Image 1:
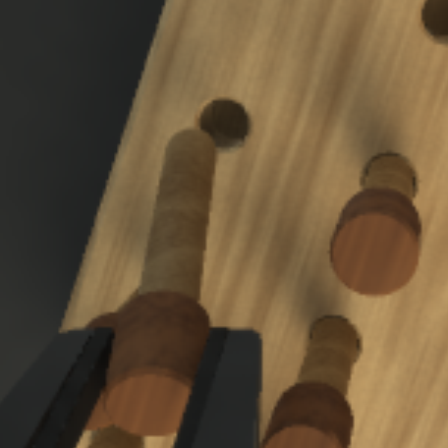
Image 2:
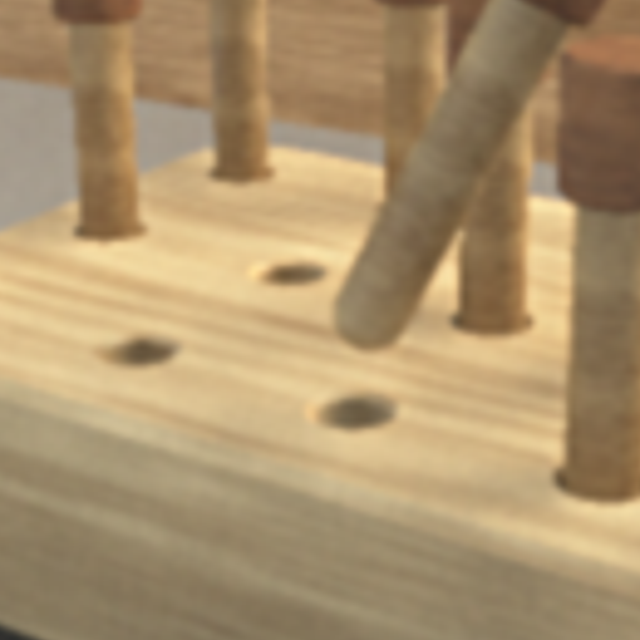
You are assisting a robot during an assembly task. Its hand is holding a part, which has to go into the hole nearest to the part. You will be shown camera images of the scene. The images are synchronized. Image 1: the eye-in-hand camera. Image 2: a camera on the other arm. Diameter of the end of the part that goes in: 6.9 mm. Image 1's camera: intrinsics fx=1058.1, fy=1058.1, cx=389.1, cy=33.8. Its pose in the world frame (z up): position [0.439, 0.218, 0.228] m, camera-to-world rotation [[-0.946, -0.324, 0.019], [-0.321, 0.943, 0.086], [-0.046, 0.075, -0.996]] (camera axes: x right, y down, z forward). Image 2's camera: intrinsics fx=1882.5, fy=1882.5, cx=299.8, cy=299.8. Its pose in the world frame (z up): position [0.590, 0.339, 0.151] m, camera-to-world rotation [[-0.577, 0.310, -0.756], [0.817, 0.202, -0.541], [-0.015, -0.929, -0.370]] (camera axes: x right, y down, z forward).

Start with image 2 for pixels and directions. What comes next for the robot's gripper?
Swing the part's tail end 26° left, pivoting on its tip. Shift the part 0.0028 m farther from the camera. Then slide it straight in.
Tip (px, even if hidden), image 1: (193, 139)
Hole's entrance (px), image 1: (223, 124)
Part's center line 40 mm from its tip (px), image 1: (159, 360)
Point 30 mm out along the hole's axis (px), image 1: (171, 165)
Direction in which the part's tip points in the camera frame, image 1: [-0.07, -0.50, 0.87]
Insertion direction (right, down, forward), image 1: [0.05, -0.08, 1.00]
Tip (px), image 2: (353, 344)
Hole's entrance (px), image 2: (352, 409)
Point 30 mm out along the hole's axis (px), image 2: (350, 90)
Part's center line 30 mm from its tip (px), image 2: (512, 46)
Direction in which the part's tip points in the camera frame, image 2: [-0.43, 0.83, 0.35]
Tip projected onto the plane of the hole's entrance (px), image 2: (354, 422)
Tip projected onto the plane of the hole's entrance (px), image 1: (205, 129)

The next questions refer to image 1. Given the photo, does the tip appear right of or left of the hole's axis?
Left
